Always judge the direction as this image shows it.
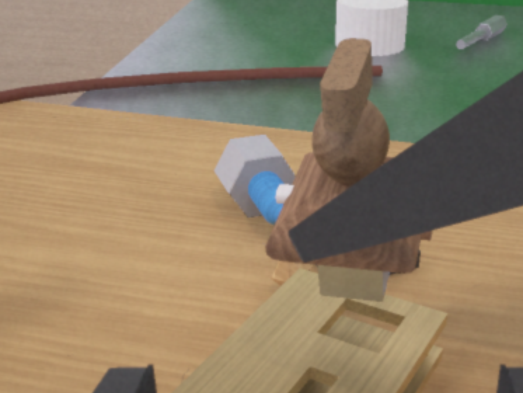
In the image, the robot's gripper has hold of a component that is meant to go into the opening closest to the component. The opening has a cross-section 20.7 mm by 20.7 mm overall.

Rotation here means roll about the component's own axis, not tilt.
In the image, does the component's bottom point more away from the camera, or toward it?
away
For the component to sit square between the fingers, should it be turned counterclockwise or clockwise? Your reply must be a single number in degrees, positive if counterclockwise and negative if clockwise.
-19
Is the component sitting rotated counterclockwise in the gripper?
yes
